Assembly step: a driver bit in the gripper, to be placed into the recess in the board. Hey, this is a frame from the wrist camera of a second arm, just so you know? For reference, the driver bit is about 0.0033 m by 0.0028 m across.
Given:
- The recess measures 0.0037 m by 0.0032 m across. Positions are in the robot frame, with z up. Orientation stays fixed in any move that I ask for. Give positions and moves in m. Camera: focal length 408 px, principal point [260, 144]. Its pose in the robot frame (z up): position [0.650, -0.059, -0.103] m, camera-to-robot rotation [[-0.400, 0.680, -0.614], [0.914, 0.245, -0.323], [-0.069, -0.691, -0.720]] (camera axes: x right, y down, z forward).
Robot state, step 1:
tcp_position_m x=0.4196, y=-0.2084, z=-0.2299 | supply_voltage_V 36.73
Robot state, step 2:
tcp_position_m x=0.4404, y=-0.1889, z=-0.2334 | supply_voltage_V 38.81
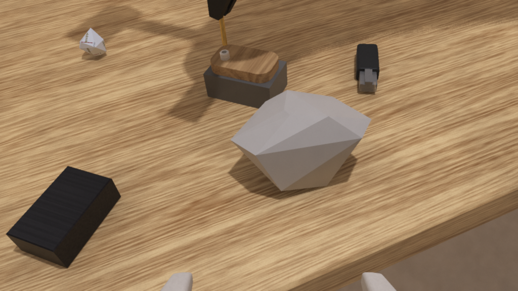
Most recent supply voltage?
38.81 V
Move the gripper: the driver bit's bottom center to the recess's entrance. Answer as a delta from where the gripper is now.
x=0.0022, y=0.0000, z=-0.0040
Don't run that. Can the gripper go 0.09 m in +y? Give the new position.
x=0.4404, y=-0.0989, z=-0.2334
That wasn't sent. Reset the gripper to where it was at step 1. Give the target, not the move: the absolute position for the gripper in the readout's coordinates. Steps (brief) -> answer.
Now at x=0.4404, y=-0.1889, z=-0.2334
Move by x=-0.0208, y=-0.0195, z=0.0035
x: 0.4404 - 0.0208 = 0.4196
y: -0.1889 - 0.0195 = -0.2084
z: -0.2334 + 0.0035 = -0.2299
=> x=0.4196, y=-0.2084, z=-0.2299
